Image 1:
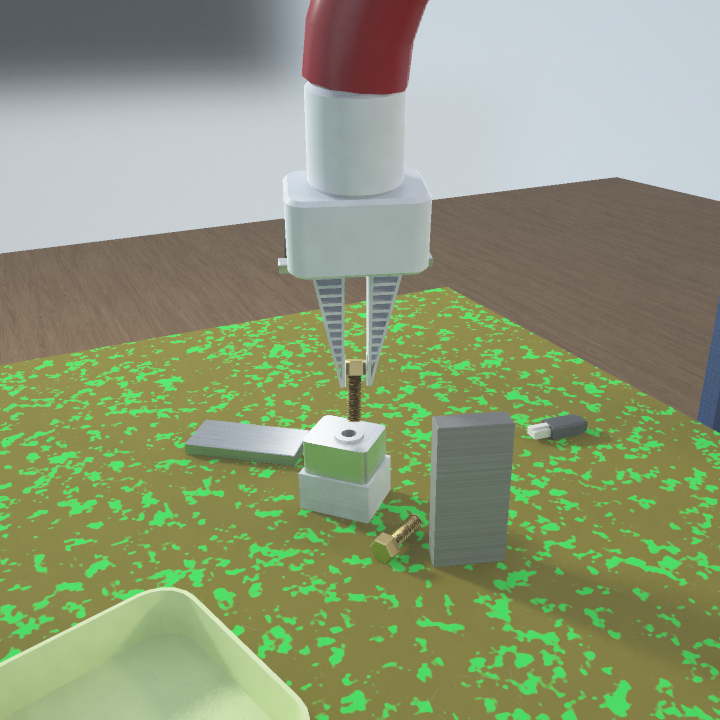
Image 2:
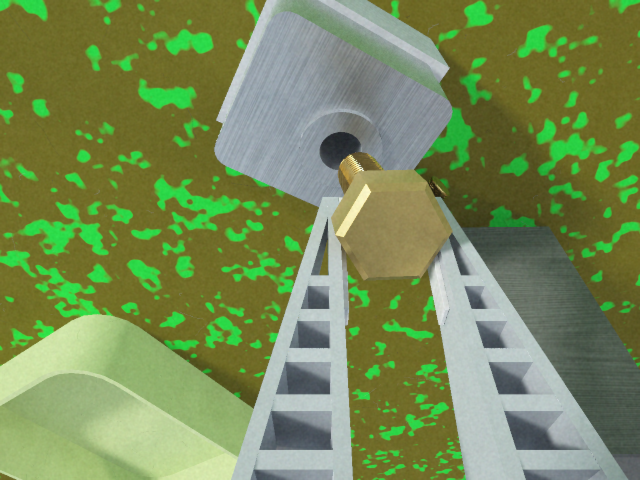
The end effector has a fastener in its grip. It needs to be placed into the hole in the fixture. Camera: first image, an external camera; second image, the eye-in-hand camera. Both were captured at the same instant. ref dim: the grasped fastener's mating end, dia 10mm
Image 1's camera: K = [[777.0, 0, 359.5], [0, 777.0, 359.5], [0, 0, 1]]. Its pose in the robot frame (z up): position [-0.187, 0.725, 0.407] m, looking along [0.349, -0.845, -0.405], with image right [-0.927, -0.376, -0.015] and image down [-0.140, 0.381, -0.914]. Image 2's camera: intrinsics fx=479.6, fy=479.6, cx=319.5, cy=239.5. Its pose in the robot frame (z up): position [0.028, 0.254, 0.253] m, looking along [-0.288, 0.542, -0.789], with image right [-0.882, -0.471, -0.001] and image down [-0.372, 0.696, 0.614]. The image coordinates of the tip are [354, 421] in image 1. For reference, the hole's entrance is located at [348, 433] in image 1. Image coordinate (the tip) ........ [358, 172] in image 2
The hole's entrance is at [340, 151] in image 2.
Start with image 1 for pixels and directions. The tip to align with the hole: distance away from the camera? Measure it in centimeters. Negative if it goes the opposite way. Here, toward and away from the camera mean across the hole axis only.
0.0

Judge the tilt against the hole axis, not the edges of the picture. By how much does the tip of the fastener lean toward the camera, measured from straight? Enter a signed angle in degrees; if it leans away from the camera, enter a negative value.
17.2°

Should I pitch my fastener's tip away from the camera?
Yes.

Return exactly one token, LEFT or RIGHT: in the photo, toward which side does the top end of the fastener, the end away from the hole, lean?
RIGHT

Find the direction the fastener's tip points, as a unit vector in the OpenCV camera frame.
[-0.01, 0.99, 0.12]

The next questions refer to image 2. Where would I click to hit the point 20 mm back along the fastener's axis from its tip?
[372, 196]

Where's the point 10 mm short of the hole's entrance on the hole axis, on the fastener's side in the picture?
[342, 172]

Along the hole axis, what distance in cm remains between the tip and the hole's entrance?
0.9 cm

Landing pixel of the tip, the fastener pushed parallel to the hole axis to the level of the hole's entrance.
[356, 153]

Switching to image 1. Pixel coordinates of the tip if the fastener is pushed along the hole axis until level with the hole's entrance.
[354, 433]

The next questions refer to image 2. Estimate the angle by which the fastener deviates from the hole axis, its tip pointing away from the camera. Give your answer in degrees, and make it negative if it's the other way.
16.4

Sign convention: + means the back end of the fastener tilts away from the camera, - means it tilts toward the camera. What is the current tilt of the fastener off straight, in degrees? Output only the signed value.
-16.4
